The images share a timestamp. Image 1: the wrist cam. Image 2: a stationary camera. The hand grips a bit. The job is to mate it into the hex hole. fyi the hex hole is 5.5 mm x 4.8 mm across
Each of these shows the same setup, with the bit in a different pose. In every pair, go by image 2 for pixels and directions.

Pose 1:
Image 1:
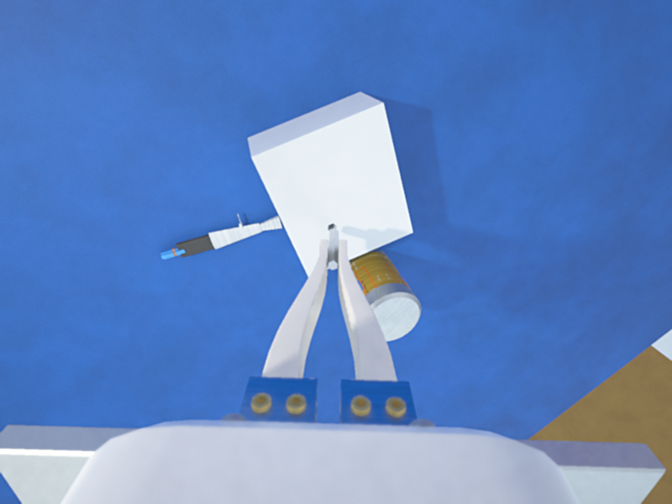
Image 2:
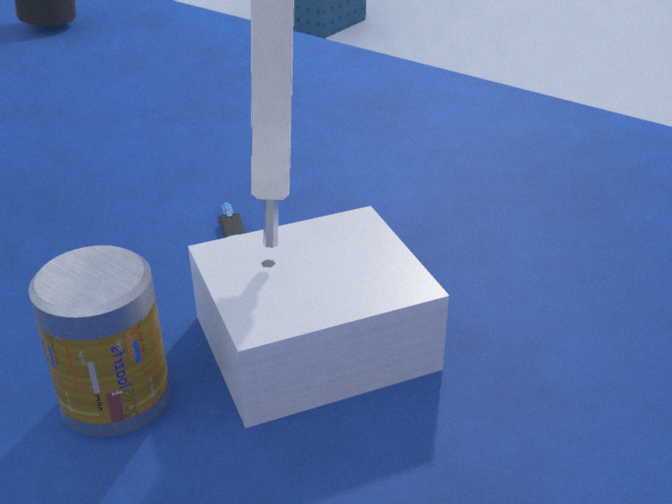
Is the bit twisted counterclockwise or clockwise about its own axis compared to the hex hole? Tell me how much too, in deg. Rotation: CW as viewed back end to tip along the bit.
Counterclockwise, 2°

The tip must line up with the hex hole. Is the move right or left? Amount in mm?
Left, 1.1 mm

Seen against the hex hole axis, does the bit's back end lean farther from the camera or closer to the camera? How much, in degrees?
Farther, 15°
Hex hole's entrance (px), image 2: (268, 263)
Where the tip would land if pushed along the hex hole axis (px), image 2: (271, 261)
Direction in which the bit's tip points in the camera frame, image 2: [-0.04, 0.95, 0.32]

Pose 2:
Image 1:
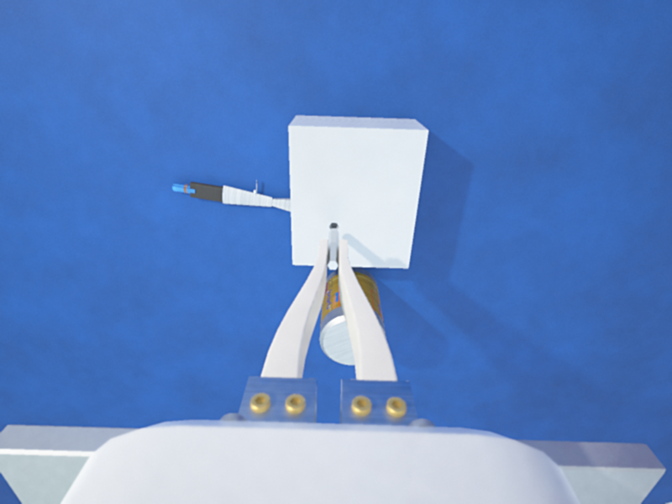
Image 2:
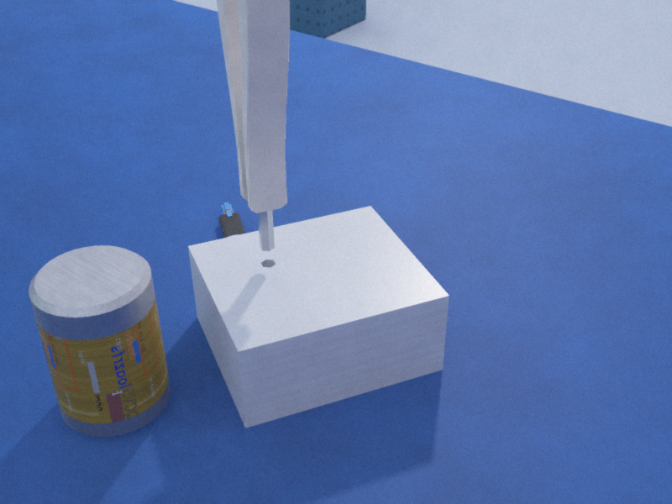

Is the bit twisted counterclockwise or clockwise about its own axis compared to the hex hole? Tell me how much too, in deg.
0°

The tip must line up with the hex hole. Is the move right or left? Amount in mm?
0.0 mm

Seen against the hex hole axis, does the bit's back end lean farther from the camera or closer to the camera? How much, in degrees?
0°
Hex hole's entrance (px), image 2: (268, 263)
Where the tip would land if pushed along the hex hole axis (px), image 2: (268, 263)
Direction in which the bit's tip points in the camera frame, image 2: [0.01, 0.83, 0.56]
